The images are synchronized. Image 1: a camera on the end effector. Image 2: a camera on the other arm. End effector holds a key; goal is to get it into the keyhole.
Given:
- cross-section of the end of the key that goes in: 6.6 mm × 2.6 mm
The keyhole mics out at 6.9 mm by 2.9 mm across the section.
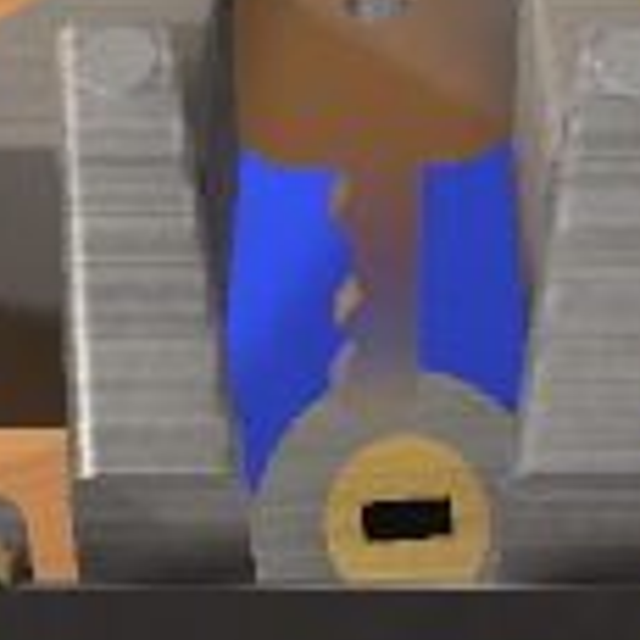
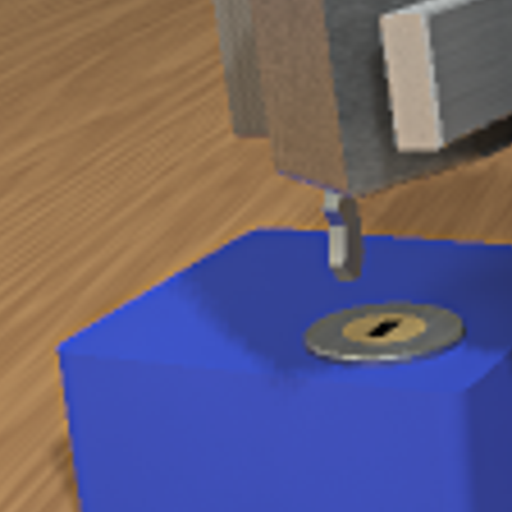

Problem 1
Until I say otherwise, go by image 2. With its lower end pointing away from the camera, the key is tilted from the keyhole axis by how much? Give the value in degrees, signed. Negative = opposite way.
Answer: -3

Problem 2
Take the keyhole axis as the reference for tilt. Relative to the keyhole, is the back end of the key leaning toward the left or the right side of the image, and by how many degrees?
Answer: Toward the left side, 3 degrees

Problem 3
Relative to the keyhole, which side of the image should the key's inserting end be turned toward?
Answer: Left
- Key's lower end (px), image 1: (373, 407)
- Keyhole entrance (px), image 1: (407, 520)
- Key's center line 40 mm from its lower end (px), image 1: (375, 12)
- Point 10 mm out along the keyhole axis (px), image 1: (406, 445)
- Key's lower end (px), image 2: (349, 278)
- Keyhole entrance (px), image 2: (384, 328)
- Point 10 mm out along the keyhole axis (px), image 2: (379, 264)
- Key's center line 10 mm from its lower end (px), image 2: (340, 212)
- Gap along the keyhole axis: 8 mm
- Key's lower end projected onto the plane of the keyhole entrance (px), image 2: (353, 331)
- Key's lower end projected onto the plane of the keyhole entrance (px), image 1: (375, 467)
